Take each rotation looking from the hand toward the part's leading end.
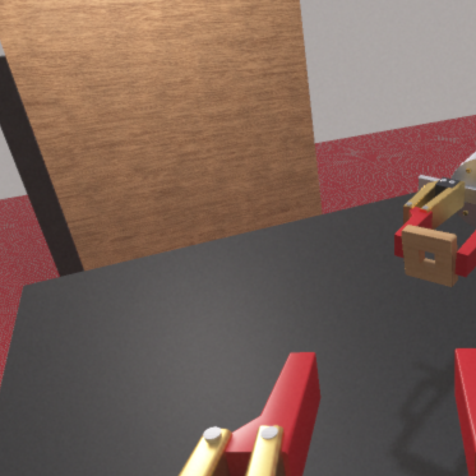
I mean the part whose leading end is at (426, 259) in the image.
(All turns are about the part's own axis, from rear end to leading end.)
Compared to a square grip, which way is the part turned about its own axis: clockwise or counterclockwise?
clockwise
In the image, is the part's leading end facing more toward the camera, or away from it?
toward
